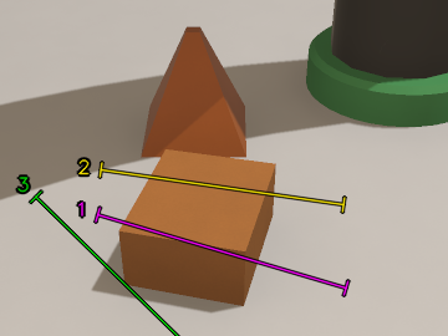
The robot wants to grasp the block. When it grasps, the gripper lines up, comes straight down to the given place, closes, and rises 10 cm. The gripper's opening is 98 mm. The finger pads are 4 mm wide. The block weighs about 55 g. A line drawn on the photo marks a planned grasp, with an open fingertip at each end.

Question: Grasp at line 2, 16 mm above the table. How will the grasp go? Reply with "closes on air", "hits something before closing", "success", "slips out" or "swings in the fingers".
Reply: success
